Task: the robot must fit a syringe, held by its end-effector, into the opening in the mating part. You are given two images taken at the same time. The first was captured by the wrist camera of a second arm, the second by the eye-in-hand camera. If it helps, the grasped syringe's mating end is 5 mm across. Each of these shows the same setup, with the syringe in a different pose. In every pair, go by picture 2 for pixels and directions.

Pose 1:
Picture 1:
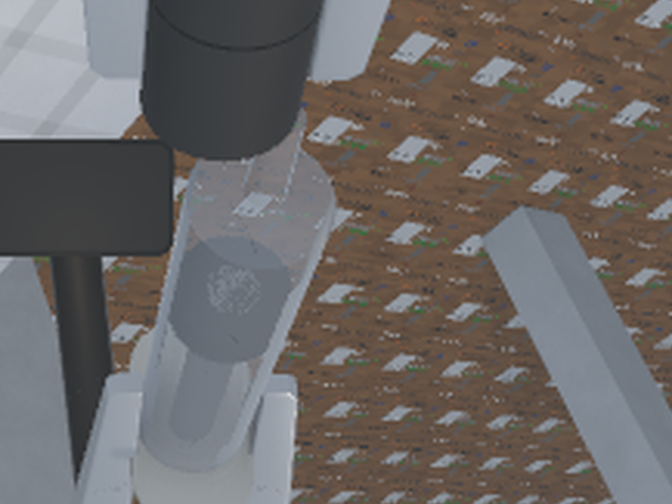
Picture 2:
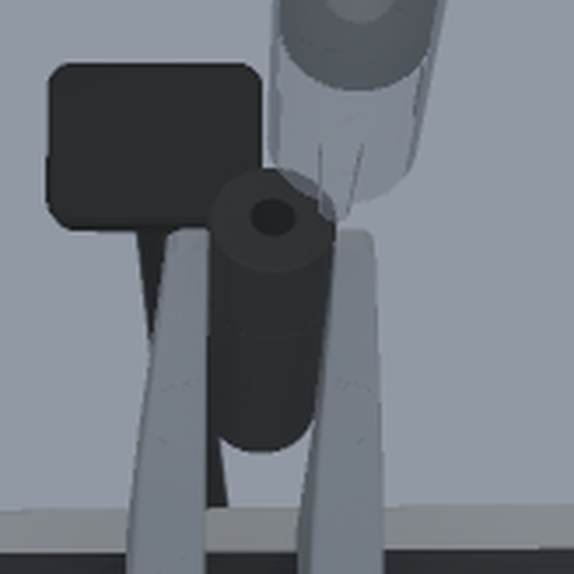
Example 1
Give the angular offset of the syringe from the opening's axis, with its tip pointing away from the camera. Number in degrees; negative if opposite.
9
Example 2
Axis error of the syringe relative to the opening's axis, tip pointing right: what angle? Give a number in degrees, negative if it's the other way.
0
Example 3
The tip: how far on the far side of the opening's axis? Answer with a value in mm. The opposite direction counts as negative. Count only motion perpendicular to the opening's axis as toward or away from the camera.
0
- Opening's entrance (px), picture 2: (272, 217)

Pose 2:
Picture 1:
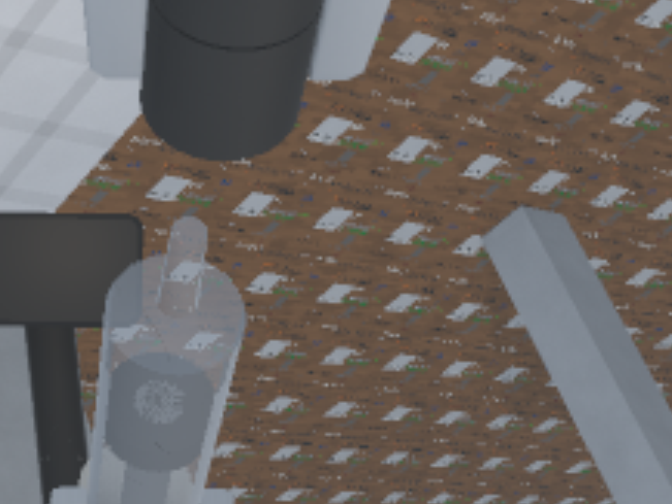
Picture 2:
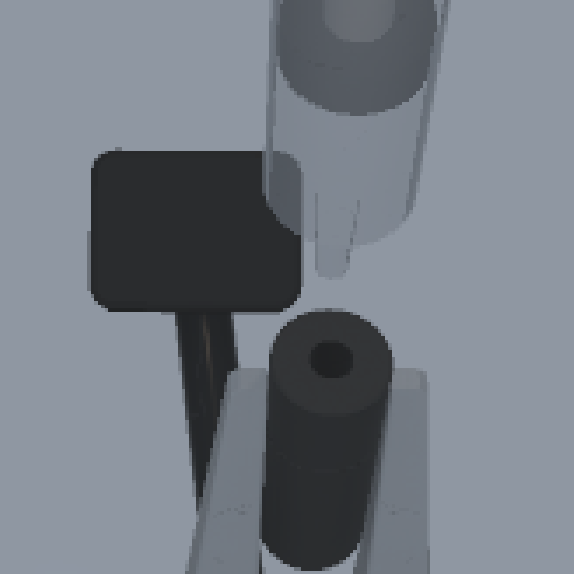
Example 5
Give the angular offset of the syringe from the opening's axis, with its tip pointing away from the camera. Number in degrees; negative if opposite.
3
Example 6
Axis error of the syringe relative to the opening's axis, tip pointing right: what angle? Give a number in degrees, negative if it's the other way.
0
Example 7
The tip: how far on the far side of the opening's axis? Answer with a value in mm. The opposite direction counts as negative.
1
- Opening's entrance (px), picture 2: (331, 359)

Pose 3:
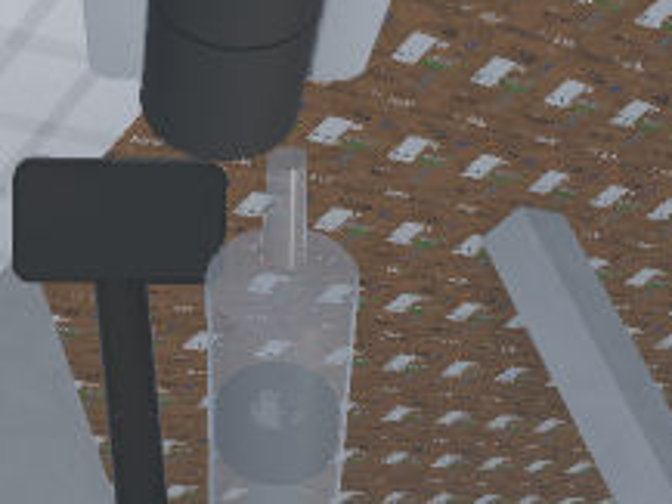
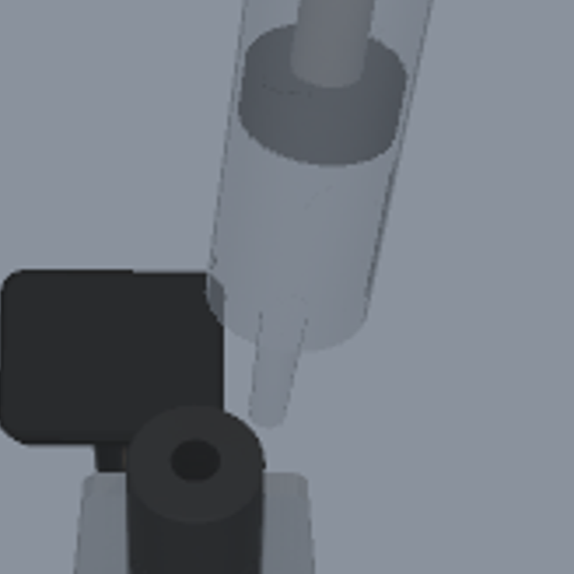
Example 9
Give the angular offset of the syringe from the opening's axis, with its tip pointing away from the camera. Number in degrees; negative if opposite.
-10
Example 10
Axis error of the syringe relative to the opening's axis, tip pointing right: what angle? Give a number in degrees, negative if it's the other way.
-5
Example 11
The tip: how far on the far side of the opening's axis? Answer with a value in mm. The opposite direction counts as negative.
1
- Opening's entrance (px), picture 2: (195, 460)

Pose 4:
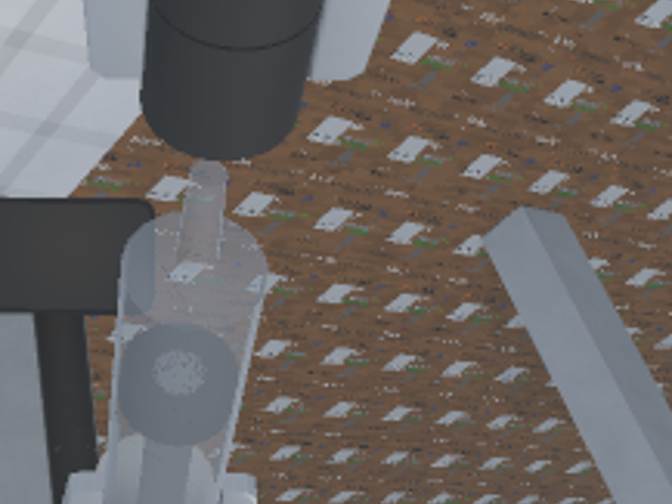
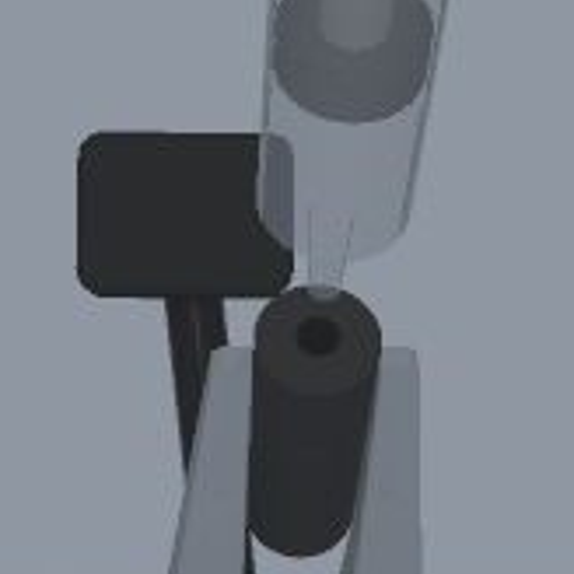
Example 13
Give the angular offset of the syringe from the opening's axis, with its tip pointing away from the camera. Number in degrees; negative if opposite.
0
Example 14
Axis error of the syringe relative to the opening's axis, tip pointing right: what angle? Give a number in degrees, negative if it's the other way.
0
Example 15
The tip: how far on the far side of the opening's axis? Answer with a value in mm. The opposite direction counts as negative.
0
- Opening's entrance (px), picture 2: (318, 336)

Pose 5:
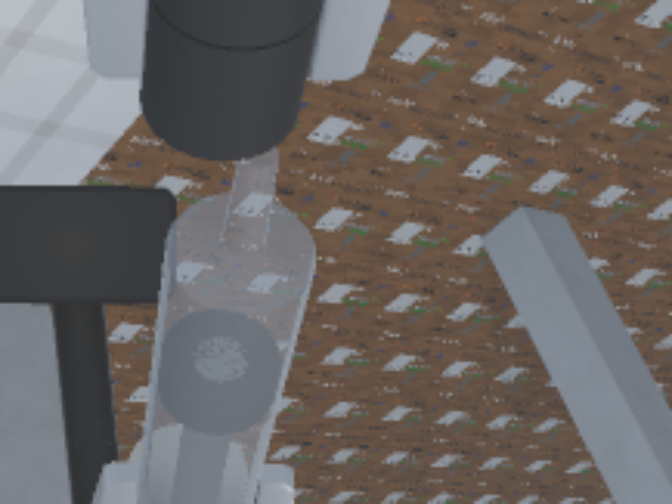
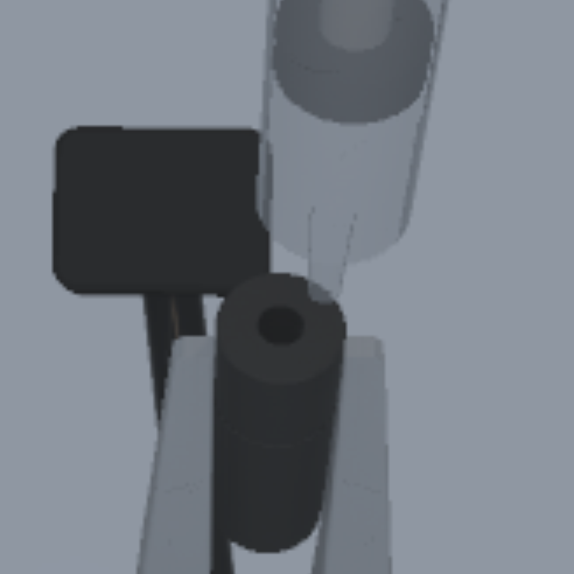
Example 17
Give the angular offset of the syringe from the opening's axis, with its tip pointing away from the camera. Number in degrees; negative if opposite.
0
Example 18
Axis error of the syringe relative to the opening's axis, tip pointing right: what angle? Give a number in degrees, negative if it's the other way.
0
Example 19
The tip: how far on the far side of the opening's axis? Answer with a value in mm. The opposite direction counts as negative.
1
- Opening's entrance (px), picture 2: (280, 325)

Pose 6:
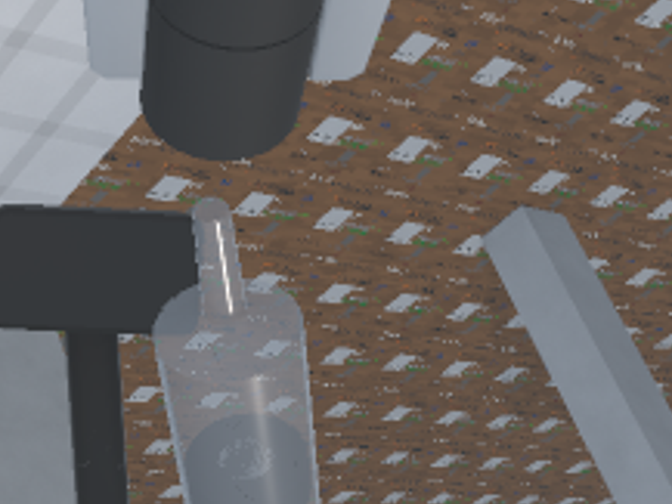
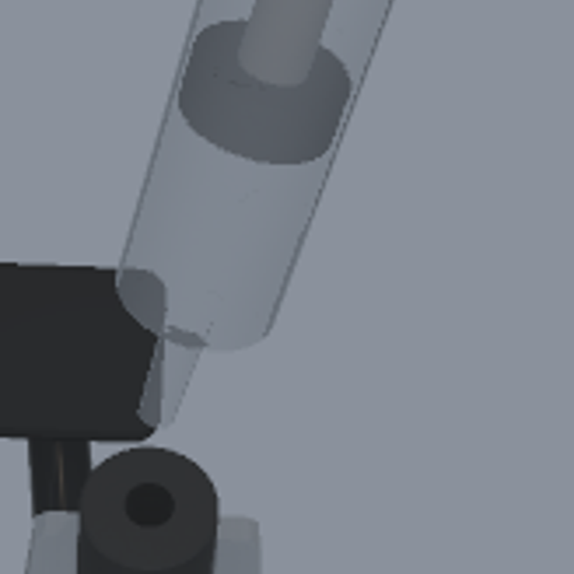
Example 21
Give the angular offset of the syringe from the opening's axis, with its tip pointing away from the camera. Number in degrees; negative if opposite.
-14
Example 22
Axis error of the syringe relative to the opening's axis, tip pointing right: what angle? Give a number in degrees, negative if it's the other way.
-10
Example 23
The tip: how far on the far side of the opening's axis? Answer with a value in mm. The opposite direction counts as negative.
4
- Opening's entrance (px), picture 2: (149, 505)
